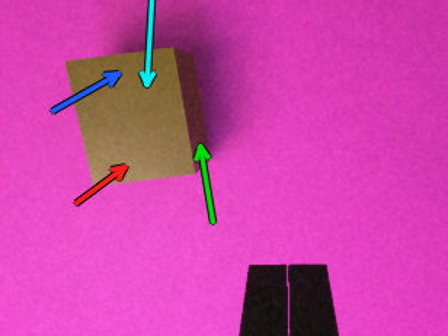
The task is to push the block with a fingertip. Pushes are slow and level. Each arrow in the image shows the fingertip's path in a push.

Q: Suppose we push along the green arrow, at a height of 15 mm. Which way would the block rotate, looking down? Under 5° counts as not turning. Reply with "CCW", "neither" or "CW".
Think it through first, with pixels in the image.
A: The push goes from [213, 222] to [200, 146].
In the image, it goes mostly up.
The center of mass is at [146, 116]. Projected to the push's height, it's at [150, 115].
The push's line passes right of the center of mass.
Pushing up, right of the center of mass, turns it counterclockwise.
Answer: CCW
